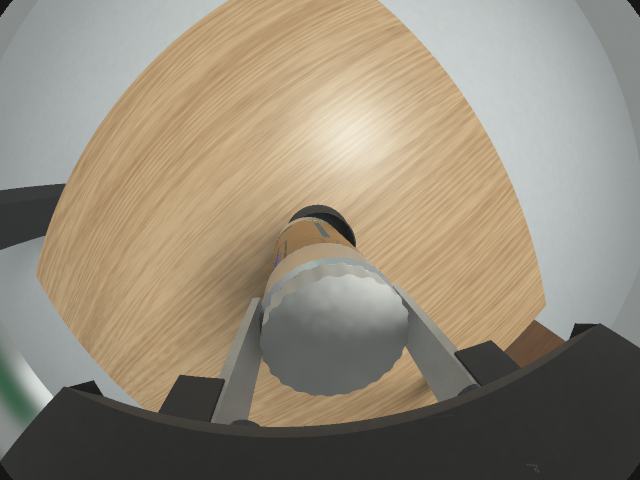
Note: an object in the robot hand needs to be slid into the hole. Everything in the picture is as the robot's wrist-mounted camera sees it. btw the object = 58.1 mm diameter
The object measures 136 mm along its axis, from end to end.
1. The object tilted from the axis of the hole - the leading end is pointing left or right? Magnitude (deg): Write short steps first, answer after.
Leading end at [308, 249]
50 mm back along its center line: [314, 268]
If it were straight, that would be at [309, 268]
The difference has a component of 5.0 px right
At about 1.48 px/mm, that's 5.0 / 1.48 = 3.4 mm
Its back end leans asin(3.4 / 50) = 4° that way, so its leading end points left
So: Left, 4 deg
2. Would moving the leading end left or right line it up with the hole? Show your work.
Leading end at [308, 249], hole at [320, 247]
Gap along the axis ≈ 3.9 mm
Pushed straight in, it lands at [308, 248]
Its miss has a component of 11.8 px left
Scale that way ≈ 1.12 px/mm
Offset = 11.8 / 1.12 = 10.5 mm
So: Right
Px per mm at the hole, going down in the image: 1.1
